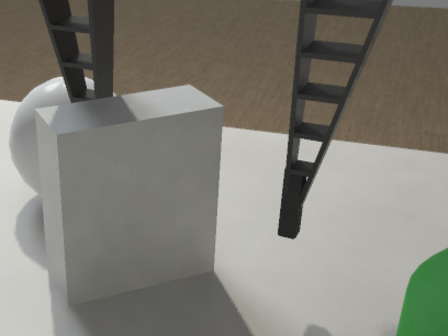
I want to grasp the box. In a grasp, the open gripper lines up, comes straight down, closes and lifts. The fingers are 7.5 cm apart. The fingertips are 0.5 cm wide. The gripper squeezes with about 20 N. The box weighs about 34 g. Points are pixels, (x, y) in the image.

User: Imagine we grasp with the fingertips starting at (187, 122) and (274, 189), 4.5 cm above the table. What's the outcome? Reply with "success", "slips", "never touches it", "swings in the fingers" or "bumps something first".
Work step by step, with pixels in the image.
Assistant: Way in: clear.
Between the pads: nothing. They close 1.0 cm to the side of it.
Answer: never touches it
